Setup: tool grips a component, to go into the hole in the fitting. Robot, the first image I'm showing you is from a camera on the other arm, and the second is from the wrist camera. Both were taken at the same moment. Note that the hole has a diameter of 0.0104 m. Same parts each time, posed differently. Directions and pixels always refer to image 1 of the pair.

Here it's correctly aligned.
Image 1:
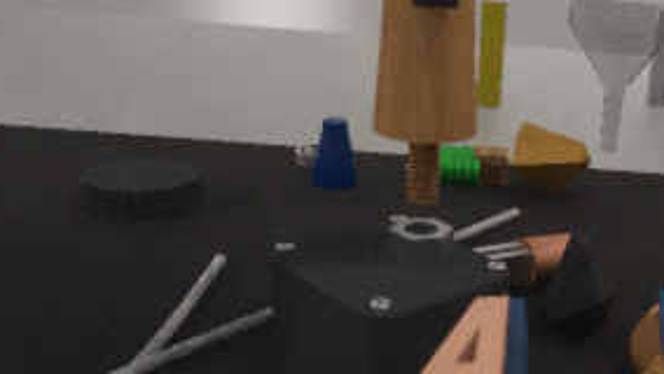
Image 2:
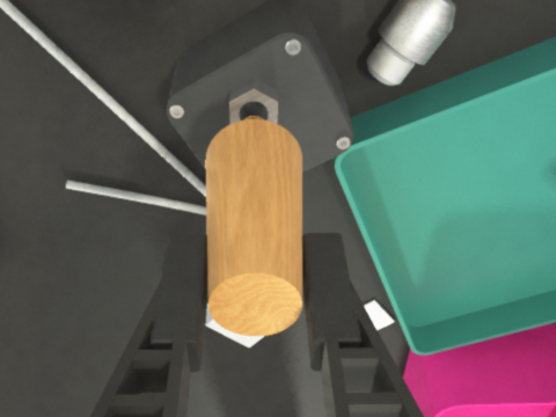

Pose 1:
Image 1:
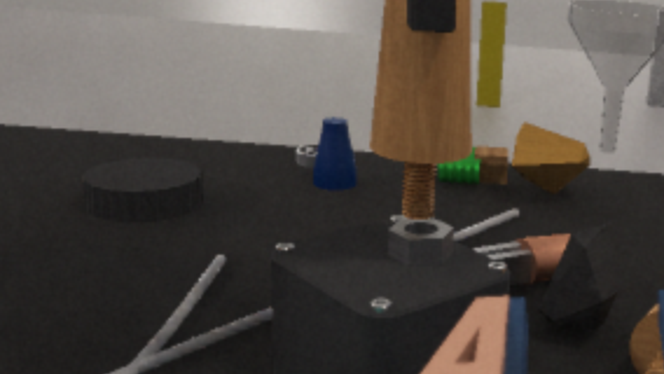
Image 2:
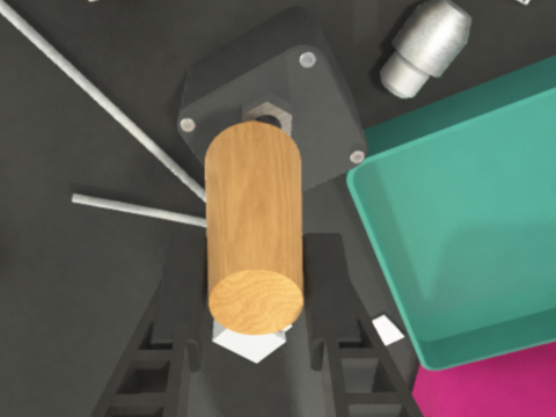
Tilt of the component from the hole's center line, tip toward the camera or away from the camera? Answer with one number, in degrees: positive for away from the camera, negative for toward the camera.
0
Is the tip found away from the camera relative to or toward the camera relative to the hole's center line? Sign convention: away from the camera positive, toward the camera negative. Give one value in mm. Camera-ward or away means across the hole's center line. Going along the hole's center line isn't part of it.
5
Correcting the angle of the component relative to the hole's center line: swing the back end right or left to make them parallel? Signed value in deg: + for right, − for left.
-1
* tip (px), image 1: [417, 214]
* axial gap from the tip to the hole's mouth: 3 mm

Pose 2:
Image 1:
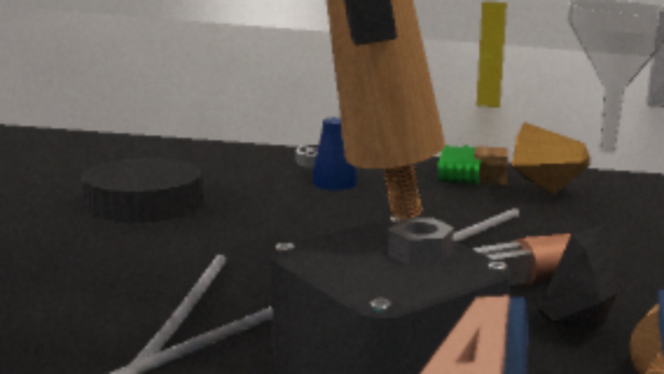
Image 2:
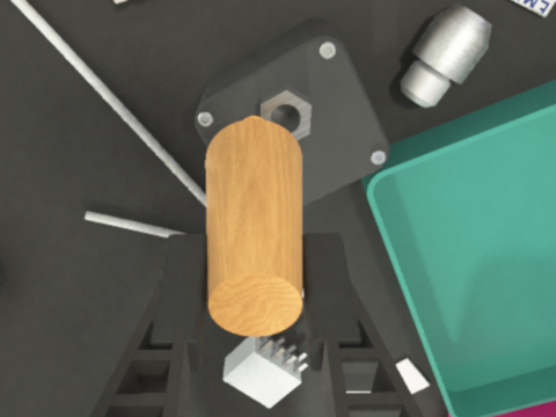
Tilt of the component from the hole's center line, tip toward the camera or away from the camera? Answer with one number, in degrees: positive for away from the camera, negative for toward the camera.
4
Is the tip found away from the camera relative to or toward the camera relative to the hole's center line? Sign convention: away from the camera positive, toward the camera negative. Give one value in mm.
10
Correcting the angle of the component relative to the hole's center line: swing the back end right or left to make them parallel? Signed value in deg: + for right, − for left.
10
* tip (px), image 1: [406, 213]
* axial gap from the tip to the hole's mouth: 1 mm
